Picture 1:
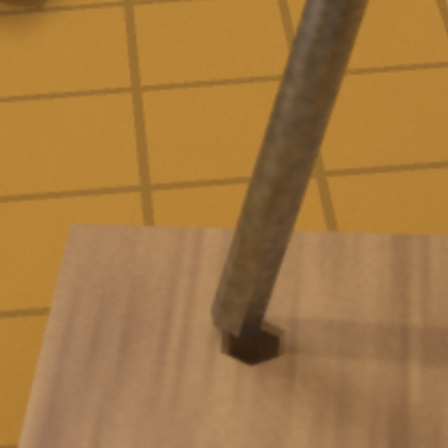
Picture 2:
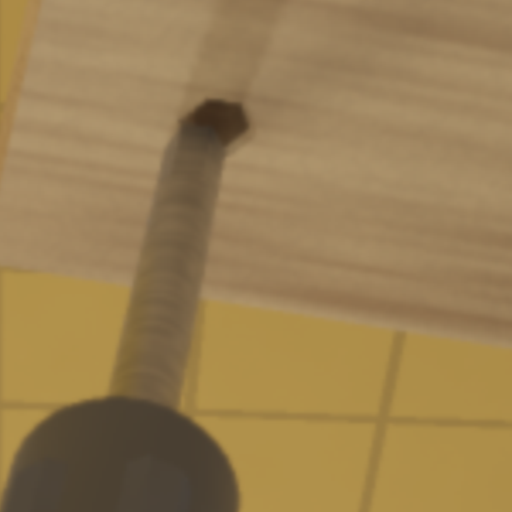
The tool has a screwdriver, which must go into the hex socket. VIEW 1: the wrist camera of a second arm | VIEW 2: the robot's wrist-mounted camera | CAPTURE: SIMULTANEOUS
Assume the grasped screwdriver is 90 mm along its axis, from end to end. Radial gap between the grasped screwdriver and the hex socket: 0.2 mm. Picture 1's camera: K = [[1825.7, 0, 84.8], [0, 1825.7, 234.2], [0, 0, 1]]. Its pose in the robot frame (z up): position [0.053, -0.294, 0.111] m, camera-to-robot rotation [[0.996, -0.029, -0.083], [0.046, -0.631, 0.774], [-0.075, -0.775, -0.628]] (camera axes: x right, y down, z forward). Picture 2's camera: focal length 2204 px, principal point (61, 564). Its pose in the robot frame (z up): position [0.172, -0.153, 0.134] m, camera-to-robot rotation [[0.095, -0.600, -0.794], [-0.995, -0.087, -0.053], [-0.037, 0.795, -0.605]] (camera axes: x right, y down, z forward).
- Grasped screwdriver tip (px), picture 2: (195, 148)
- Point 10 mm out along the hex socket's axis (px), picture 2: (218, 215)
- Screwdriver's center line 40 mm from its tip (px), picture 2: (141, 407)
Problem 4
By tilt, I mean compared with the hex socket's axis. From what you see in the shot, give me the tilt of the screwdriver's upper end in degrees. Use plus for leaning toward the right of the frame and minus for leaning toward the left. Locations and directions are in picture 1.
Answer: 16°
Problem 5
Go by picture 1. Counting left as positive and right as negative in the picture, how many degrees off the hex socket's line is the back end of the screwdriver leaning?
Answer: -16°
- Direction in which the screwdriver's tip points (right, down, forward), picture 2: [0.14, -0.58, 0.80]
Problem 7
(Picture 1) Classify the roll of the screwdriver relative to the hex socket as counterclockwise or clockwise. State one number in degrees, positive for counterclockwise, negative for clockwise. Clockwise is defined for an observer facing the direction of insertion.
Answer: 11
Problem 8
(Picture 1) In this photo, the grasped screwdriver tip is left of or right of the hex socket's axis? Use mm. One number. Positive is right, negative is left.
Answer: -2
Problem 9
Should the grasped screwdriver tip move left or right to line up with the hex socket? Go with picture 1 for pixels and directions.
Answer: Right
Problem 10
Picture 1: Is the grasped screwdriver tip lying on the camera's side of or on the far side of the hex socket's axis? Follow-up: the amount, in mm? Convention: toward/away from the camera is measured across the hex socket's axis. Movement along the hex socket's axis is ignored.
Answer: Far side, 2 mm
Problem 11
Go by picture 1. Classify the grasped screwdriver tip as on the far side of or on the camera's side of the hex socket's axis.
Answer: Far side
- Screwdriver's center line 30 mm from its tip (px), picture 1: (327, 31)
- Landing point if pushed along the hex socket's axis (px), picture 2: (195, 141)
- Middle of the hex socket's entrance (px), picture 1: (253, 341)
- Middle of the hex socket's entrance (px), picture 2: (218, 127)
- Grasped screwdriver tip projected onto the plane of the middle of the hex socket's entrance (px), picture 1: (234, 330)
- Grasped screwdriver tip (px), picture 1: (233, 323)
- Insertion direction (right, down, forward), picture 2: [0.04, -0.80, 0.61]
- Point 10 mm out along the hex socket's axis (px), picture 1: (251, 256)
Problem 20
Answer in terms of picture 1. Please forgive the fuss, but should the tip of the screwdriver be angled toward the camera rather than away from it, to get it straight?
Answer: No
